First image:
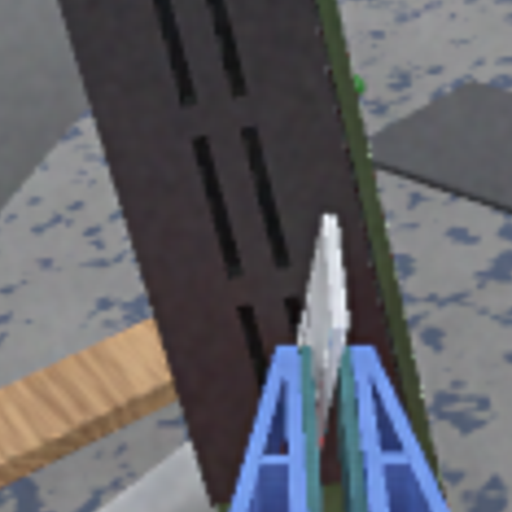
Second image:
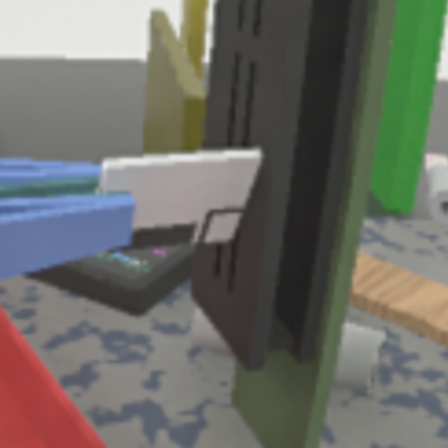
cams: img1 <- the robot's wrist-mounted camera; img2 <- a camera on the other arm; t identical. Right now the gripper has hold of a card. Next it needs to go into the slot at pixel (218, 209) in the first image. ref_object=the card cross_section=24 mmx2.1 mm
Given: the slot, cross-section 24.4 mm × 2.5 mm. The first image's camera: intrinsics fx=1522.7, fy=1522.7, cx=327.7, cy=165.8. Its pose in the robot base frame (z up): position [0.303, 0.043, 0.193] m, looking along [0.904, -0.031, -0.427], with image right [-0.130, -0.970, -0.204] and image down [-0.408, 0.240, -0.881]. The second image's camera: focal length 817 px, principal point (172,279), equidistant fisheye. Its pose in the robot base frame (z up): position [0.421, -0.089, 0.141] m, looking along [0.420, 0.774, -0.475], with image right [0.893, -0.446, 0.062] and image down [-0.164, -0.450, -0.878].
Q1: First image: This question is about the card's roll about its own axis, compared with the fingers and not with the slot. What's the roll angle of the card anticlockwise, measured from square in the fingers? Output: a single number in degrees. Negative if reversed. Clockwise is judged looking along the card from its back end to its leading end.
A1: -9

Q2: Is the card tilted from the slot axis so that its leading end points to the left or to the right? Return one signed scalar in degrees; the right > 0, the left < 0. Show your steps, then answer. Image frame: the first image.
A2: Leading end at (315,283)
30 mm back along its center line: (323,393)
If it were straight, that would be at (320,394)
The difference has a component of 3.4 px to the right
At about 7.37 px/mm, that's 3.4 / 7.37 = 0.5 mm
Its back end leans asin(0.5 / 30) = 1° that way, so its leading end points to the left
Final answer: -1

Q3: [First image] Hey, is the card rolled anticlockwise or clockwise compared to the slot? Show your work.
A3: Across its leading end, its midline runs from (309,283) to (322,284)
Matched to the slot, that would run from (309,285) to (322,282)
So it's rolled about 22° clockwise
Final answer: Clockwise

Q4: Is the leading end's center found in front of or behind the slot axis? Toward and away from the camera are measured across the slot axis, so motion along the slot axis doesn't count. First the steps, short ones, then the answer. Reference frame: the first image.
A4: The first image: leading end at (315,283), slot at (218,209)
The second image: leading end at (245,196), slot at (232,108)
Let g be the gap along the axis, d the offset away from the first image's camera, and s the offset to the right in the first image
s ≈ 15.0 mm
In the first image it looks 10.2 mm out along the axis: 0.46 g + 0.89 d - 0.06 s = 10.2
In the second image it looks -1.8 mm out along the axis: 0.91 g + 0.22 d - 0.36 s = -1.8
Solving: g = 1.1 mm, d = 11.9 mm
Final answer: Behind
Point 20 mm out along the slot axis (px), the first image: (212,275)
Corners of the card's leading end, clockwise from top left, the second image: (258,149), (263,156), (232,239), (228,231)
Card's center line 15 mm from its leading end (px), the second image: (177,202)
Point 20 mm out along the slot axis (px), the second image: (143,112)
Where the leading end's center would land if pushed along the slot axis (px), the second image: (249,195)
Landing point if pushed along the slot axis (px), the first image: (315,280)

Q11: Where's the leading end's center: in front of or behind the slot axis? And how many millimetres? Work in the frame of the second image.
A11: 5.4 mm in front

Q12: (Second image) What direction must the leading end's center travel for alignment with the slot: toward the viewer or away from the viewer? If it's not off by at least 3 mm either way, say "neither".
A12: Away
